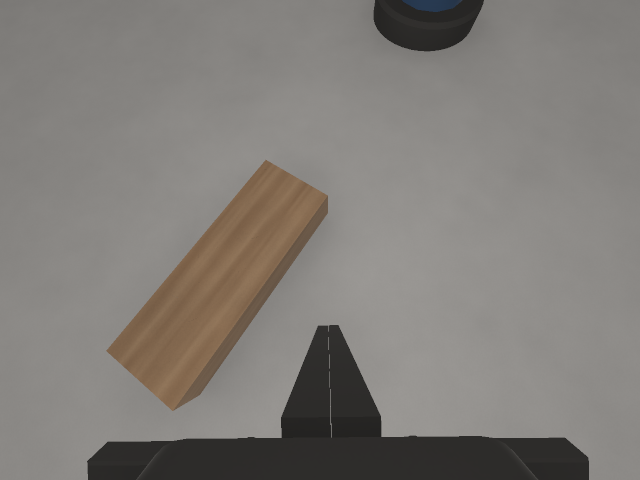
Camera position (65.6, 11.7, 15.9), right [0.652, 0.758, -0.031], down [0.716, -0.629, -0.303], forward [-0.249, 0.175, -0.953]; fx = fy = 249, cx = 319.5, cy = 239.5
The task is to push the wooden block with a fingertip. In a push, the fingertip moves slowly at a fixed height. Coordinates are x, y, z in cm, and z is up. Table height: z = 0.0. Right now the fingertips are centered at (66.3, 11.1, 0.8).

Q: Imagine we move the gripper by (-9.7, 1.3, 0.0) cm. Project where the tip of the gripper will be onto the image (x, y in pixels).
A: (247, 204)

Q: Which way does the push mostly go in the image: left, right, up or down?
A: up

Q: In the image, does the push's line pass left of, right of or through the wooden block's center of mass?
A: Right of it

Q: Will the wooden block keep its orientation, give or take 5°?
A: No.
